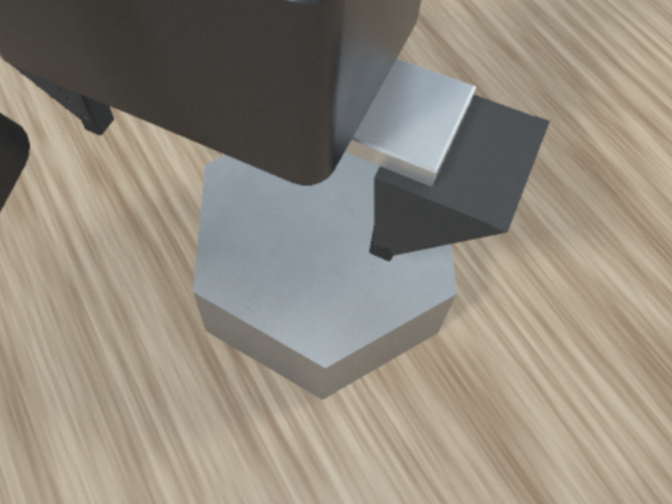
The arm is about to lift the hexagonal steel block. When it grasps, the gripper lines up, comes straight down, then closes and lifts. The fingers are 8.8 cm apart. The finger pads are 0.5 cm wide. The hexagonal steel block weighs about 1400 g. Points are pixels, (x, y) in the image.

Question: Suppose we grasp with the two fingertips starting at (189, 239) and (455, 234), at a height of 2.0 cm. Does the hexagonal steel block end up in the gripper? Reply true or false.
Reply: true
